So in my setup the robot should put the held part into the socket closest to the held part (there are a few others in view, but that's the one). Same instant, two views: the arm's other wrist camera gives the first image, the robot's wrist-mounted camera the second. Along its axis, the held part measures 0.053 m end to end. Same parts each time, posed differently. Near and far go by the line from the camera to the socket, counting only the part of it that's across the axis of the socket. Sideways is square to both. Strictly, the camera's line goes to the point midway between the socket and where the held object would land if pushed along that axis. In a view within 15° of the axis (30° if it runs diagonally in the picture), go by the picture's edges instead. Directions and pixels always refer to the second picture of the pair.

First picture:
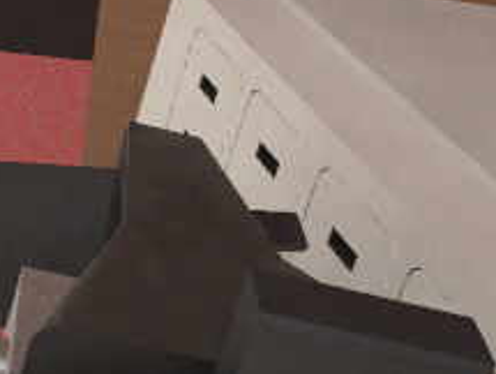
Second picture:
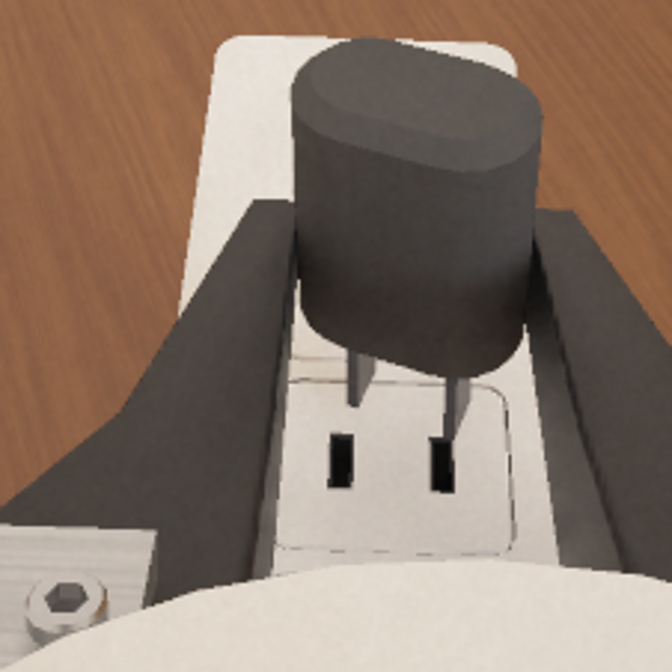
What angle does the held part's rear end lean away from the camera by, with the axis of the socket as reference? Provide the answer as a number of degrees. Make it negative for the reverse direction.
2
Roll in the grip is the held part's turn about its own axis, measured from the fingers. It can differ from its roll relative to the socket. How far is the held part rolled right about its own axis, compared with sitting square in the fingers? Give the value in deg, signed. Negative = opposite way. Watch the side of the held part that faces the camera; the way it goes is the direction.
-21
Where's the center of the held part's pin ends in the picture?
(408, 404)
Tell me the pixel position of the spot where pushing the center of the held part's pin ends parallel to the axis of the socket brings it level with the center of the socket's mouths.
(406, 434)

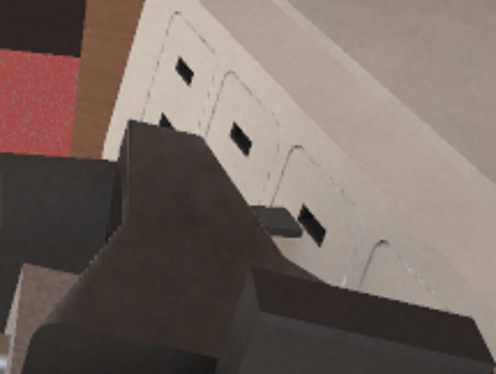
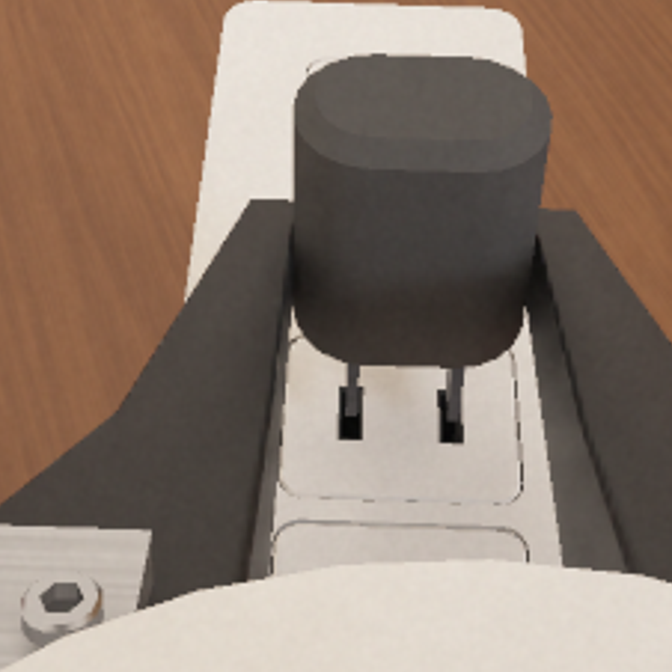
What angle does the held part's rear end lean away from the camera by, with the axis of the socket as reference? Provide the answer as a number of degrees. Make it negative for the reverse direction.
0
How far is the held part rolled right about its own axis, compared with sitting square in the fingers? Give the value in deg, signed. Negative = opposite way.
0
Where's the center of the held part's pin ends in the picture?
(402, 398)
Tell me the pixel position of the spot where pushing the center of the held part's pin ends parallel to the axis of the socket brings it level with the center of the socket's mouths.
(401, 411)

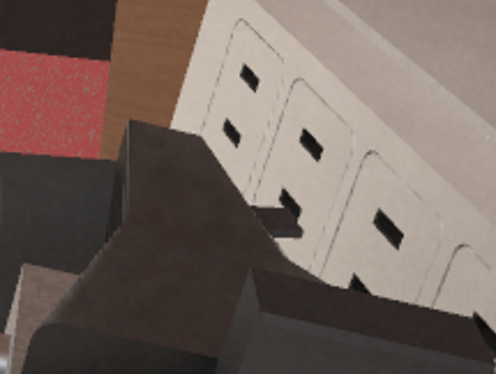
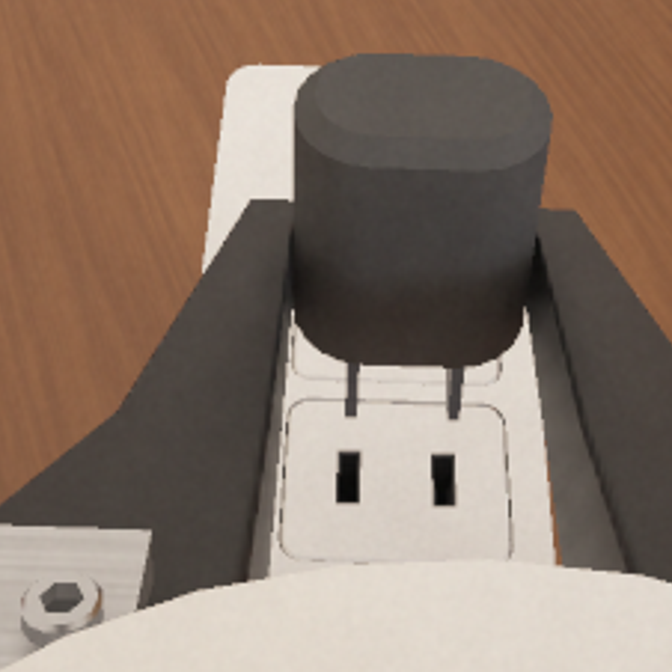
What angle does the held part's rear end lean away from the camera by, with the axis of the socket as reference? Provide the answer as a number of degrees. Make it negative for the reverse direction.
0
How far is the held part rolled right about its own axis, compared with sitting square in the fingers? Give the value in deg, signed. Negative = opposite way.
0
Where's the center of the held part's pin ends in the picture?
(401, 399)
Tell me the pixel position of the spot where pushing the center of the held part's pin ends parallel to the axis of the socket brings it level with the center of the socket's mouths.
(396, 478)

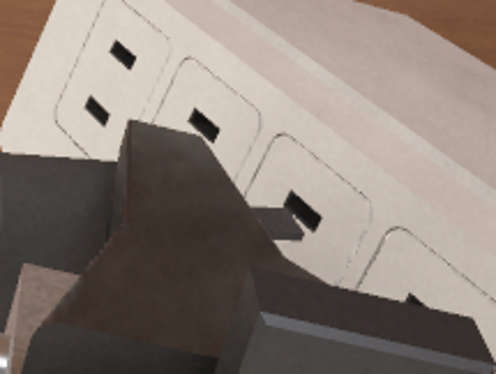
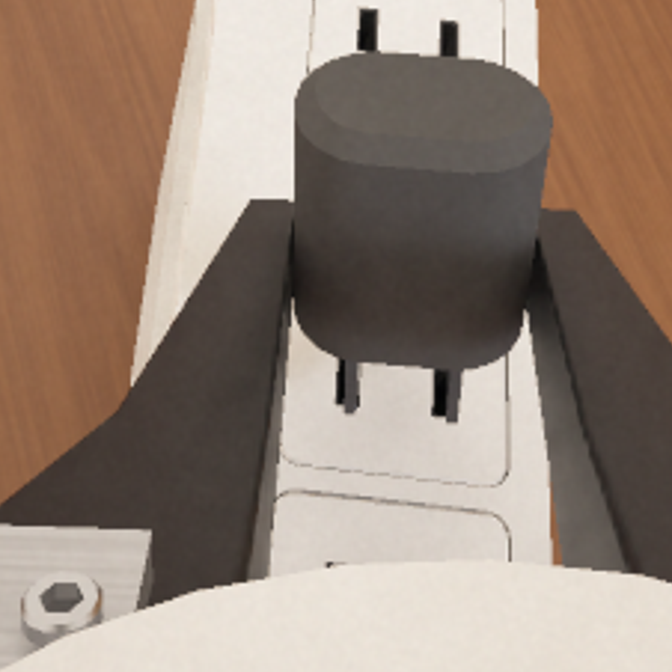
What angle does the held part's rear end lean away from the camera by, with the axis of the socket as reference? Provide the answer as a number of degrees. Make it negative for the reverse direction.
9
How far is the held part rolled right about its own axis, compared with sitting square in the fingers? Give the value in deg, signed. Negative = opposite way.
-4
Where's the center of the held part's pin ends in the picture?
(401, 399)
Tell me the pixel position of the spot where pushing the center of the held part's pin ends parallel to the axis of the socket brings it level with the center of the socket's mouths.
(395, 410)
